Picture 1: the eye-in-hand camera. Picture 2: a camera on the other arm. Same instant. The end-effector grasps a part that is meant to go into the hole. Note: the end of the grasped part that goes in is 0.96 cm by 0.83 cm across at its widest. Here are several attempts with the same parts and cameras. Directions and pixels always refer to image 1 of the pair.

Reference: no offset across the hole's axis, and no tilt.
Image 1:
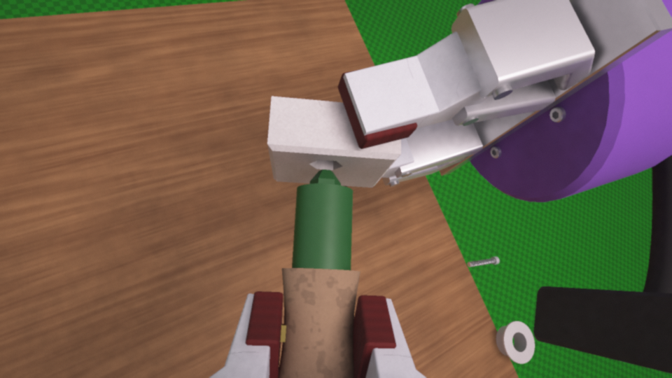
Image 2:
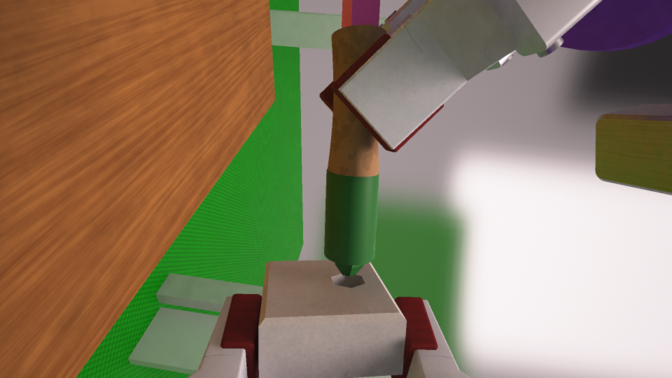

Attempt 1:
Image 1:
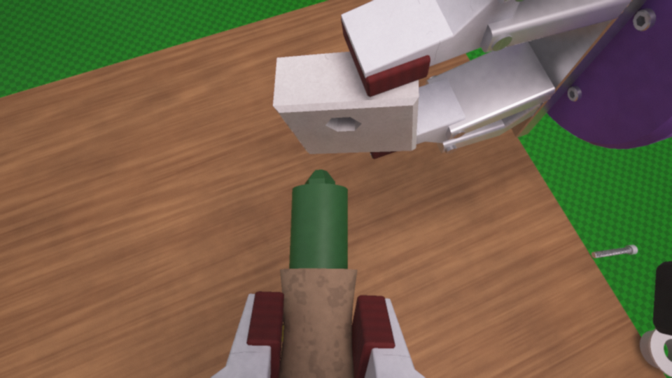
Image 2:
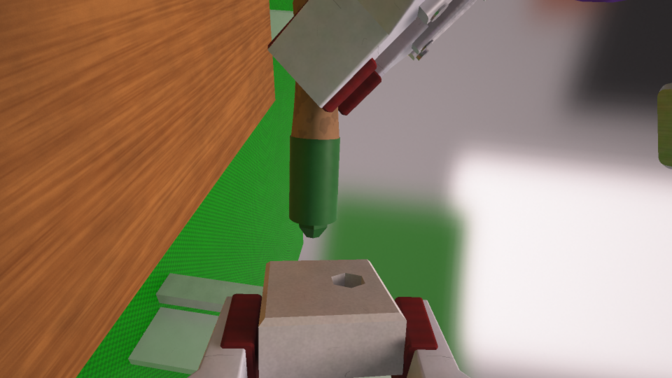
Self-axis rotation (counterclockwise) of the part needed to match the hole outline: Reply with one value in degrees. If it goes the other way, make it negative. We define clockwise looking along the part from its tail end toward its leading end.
1
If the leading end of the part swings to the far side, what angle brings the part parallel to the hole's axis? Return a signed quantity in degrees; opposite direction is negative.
0
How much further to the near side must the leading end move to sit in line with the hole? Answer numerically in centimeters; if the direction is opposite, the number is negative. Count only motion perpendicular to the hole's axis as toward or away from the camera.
1.1
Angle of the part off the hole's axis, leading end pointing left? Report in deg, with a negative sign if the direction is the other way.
2
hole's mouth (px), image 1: (343, 124)
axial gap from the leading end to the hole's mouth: 1.1 cm

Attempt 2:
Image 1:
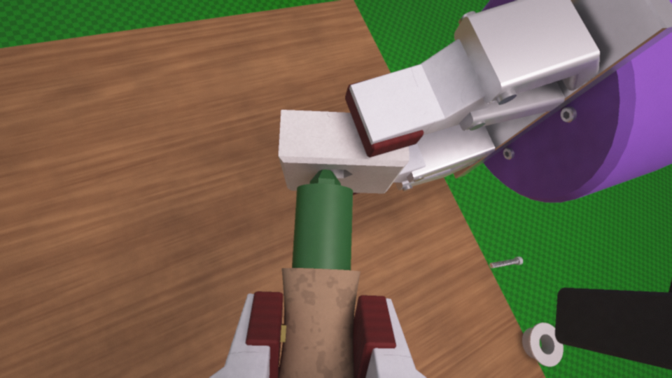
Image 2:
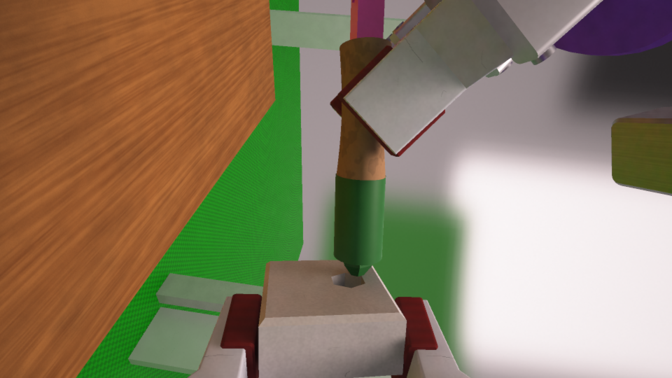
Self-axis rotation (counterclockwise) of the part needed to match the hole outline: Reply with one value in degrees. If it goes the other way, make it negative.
3
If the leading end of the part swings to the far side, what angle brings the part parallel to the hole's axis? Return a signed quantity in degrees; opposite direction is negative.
0
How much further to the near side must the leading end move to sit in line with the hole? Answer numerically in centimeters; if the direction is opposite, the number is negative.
-0.3
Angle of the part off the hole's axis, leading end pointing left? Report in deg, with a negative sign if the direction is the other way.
-1
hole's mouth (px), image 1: (336, 173)
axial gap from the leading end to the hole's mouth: 0.0 cm
